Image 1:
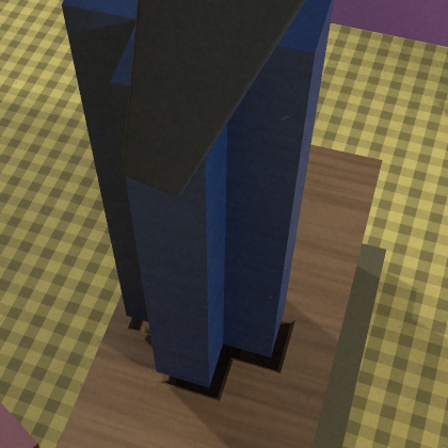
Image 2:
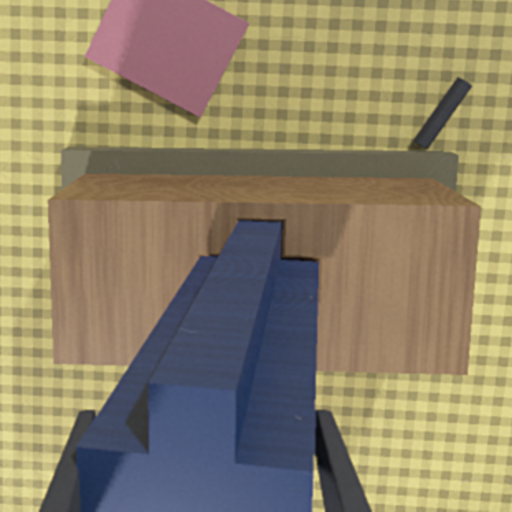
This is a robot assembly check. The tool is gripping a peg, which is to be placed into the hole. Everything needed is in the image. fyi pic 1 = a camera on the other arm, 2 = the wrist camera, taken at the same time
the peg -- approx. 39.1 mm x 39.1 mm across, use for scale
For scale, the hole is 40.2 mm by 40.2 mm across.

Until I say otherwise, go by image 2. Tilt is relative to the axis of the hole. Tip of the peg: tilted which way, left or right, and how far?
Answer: 7° to the right
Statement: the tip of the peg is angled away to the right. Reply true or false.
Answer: true
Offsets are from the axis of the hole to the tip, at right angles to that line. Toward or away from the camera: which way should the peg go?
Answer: Away from the camera
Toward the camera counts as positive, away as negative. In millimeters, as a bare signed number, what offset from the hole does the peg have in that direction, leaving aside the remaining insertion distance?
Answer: 1.8
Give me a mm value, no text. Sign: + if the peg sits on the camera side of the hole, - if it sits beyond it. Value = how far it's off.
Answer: 1.8
